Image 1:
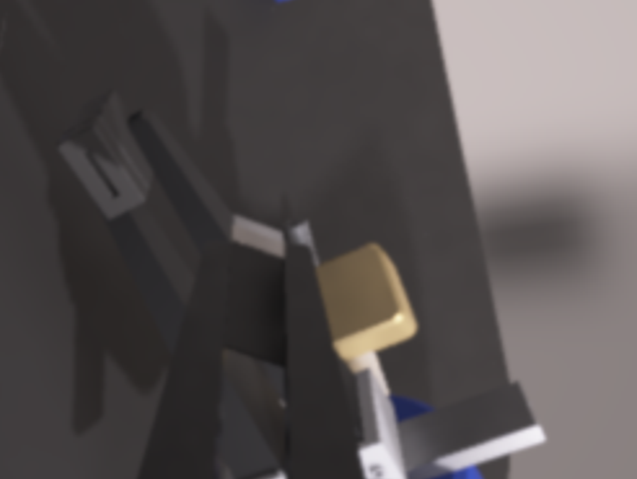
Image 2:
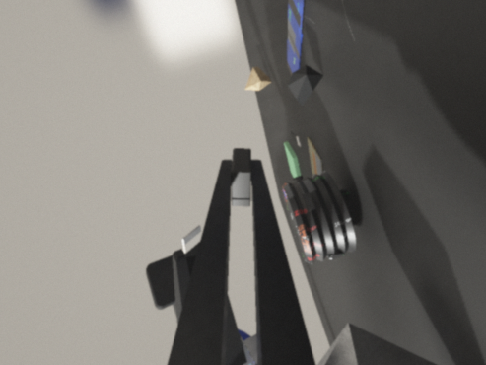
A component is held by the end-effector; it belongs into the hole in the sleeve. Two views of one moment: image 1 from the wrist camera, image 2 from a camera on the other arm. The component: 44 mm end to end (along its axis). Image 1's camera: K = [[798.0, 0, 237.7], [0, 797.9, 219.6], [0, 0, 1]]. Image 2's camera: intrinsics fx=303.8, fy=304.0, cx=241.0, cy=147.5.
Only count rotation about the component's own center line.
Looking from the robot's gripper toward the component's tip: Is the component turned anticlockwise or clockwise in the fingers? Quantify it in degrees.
clockwise, 22°
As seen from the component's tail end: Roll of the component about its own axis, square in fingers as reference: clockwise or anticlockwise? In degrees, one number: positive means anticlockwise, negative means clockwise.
-22
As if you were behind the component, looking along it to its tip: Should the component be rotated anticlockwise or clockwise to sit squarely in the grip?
anticlockwise
